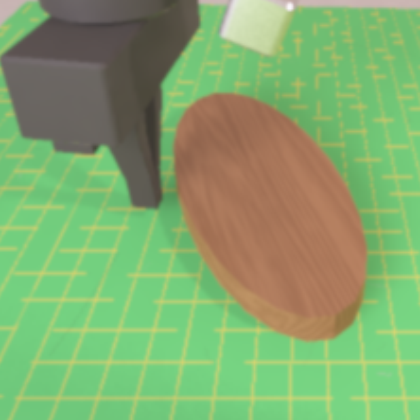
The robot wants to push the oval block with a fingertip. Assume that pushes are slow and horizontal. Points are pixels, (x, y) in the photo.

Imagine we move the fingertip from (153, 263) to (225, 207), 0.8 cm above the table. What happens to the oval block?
It slides along with almost no turn.
